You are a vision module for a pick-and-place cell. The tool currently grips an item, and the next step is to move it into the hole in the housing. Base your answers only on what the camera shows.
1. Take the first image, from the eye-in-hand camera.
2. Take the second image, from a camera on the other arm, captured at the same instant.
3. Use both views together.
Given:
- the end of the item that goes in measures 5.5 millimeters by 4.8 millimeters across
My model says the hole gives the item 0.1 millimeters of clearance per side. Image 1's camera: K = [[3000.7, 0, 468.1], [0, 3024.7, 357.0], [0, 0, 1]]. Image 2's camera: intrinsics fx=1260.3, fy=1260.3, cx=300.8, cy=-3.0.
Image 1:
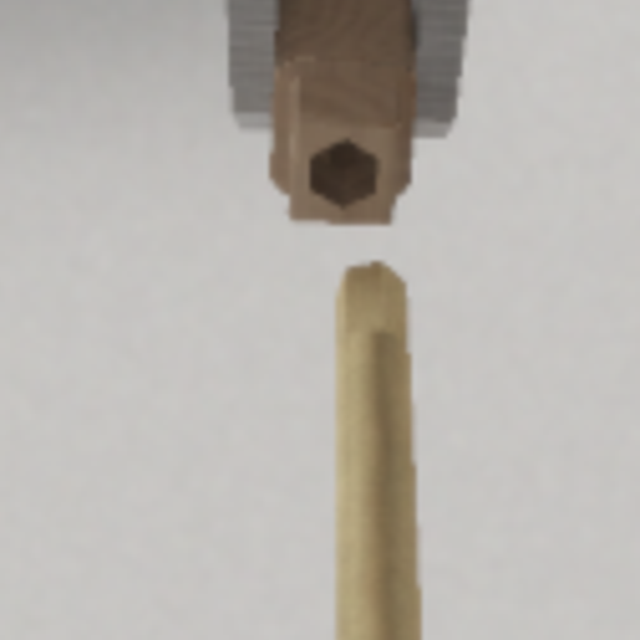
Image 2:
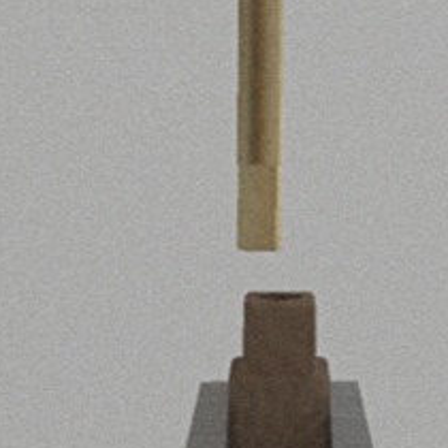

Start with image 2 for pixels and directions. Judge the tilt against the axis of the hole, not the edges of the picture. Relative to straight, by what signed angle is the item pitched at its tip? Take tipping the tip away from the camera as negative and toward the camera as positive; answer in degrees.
+4°
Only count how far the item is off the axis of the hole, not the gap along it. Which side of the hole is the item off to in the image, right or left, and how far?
Left, 2.3 mm
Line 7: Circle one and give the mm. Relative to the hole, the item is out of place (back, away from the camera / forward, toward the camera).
Back, away from the camera, 7.3 mm
